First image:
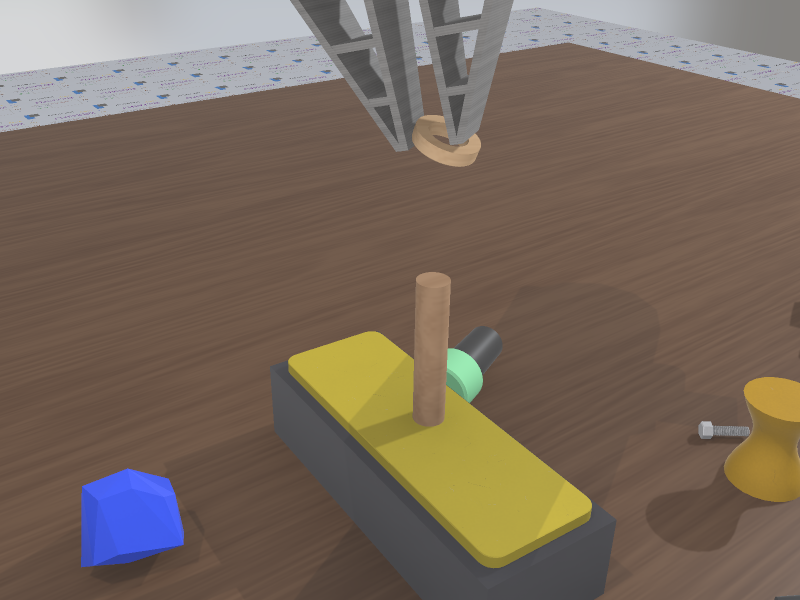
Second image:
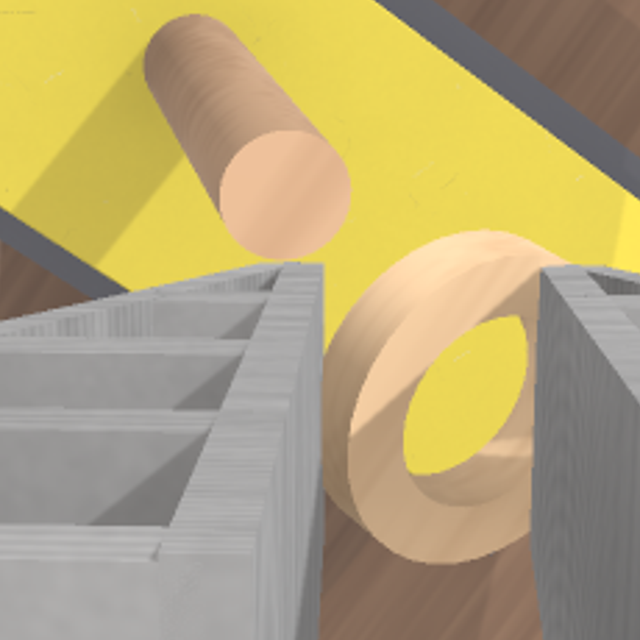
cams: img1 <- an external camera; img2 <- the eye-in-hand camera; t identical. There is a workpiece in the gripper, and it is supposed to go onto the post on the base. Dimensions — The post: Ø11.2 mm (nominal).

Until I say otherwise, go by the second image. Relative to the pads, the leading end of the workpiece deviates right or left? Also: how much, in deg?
34° left

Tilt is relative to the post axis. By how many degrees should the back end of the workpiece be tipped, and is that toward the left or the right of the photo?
20°, toward the left.

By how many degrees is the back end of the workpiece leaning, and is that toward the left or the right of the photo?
20°, toward the right.

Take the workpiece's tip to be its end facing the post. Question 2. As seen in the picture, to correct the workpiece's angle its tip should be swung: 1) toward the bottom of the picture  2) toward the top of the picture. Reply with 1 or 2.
1

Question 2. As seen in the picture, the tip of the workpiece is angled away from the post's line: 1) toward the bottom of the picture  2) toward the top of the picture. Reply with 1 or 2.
2

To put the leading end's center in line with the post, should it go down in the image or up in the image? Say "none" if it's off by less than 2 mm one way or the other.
none

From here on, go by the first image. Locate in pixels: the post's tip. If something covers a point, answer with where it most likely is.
(433, 279)

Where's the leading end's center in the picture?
(443, 147)

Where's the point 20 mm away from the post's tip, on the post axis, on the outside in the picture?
(435, 221)

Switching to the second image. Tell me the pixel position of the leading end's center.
(446, 383)

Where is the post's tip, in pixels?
(285, 195)

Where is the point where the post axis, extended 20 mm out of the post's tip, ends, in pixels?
(336, 268)

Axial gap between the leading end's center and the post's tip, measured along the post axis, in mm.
44.0 mm

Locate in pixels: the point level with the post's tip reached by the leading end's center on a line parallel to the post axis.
(305, 193)

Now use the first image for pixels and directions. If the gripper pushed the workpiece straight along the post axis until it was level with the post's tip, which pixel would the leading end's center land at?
(438, 280)

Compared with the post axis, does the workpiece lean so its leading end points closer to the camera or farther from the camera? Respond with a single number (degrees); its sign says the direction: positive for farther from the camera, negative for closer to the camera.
11

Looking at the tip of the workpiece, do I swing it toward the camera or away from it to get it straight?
Toward

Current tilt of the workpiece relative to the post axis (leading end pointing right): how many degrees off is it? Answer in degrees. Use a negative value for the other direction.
-18

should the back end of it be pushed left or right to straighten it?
left
